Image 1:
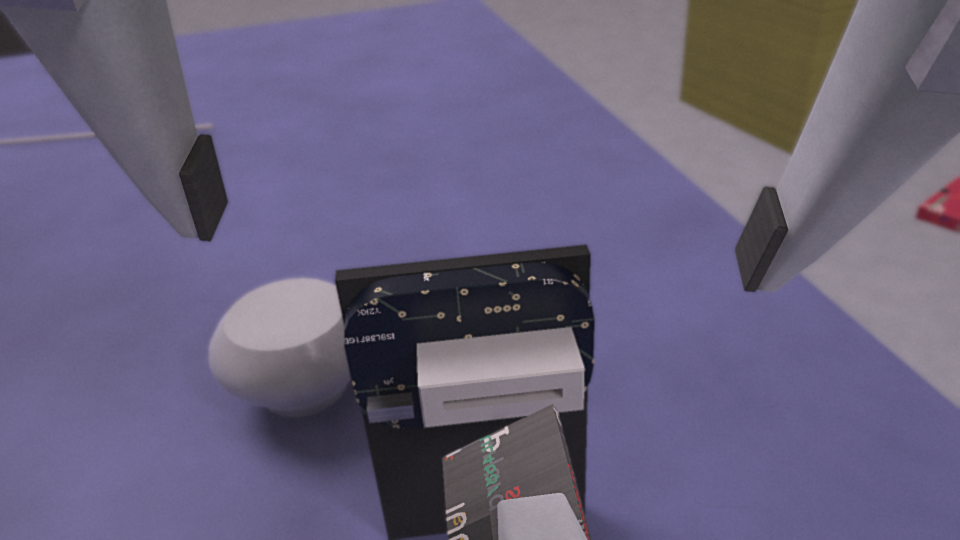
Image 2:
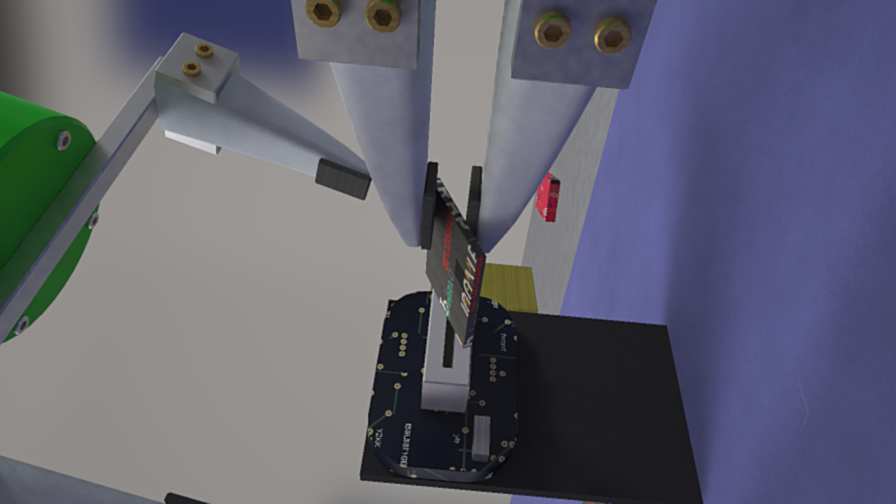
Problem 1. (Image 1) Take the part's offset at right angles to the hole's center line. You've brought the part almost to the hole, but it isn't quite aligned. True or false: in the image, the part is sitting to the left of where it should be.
True
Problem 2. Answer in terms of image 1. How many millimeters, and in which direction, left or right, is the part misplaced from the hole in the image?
1.9 mm, left
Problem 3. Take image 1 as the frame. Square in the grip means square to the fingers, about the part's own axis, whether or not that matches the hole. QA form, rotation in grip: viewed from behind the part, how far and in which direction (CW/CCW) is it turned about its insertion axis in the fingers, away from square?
26.6° CCW
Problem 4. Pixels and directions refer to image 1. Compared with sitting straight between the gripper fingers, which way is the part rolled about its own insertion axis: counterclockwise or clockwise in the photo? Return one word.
counterclockwise
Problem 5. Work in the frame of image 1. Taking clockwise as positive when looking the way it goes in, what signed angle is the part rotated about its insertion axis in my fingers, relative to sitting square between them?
-26.6°
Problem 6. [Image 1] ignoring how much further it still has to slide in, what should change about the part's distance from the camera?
make it farther
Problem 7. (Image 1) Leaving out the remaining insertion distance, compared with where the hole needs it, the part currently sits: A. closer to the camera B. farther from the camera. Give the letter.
A
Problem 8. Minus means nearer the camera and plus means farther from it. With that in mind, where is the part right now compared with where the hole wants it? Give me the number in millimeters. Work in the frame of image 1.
-1.5 mm
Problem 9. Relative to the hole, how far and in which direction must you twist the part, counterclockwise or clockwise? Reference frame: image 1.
Twist it 26.6° clockwise.
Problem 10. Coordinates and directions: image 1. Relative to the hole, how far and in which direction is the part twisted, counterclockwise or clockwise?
It's twisted 26.6° counterclockwise.
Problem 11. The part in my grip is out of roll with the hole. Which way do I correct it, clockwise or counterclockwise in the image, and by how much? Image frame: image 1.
Clockwise, by 26.6°.
